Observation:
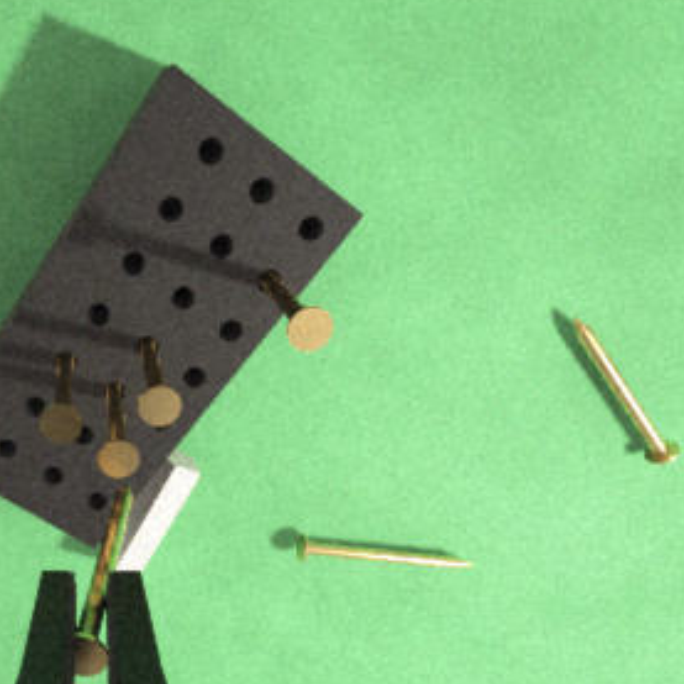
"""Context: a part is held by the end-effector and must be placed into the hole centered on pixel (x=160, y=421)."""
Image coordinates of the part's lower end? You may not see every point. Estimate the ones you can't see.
(127, 483)
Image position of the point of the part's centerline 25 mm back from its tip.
(112, 539)
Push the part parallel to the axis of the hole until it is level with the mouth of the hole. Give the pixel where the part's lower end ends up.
(122, 431)
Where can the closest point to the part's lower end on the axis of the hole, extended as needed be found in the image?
(170, 472)
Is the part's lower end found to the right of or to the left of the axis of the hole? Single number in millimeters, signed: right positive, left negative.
-11
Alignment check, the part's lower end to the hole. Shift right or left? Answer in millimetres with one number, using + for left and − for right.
-11
